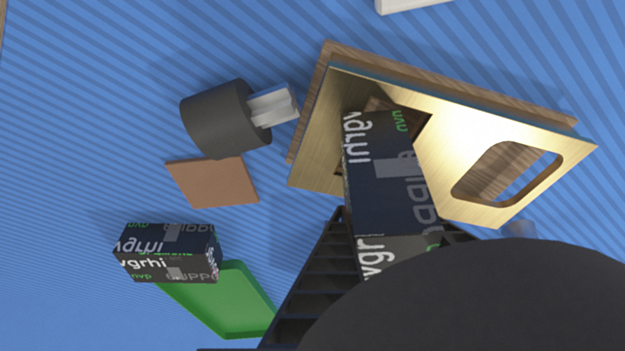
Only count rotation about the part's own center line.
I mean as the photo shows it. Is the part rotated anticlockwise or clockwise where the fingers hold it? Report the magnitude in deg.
anticlockwise, 5°
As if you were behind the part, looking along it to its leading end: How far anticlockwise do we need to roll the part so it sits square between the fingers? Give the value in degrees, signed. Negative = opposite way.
-5
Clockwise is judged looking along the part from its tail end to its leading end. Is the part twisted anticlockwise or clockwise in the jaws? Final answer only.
anticlockwise
